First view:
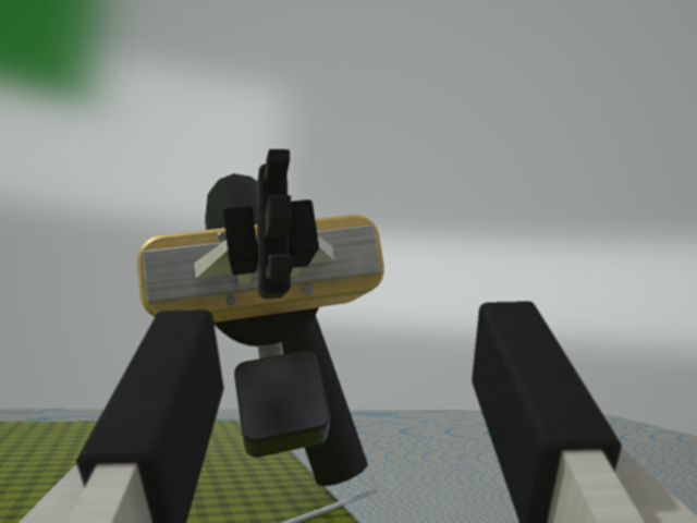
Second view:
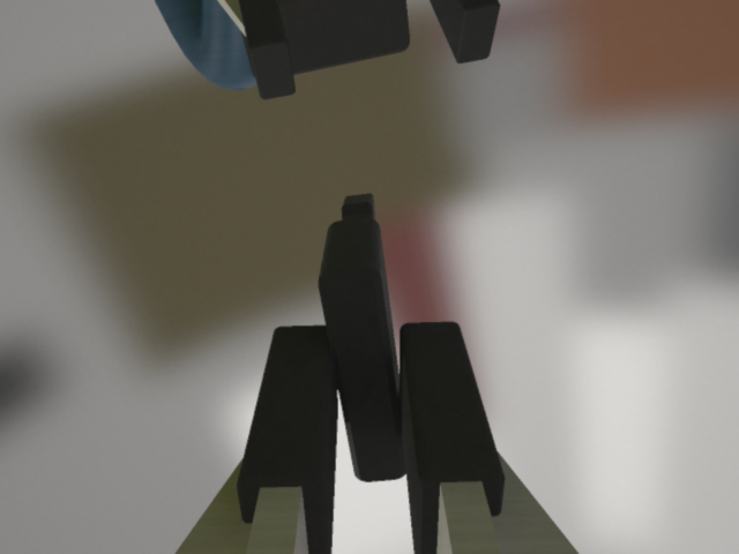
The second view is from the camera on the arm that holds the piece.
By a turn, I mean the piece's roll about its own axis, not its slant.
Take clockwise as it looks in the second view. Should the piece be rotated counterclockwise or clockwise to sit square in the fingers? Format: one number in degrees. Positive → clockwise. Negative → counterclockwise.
6

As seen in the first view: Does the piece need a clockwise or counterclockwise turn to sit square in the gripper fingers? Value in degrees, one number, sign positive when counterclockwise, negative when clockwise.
6

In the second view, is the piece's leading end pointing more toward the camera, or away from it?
Away

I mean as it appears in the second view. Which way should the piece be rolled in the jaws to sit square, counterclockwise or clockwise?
Clockwise
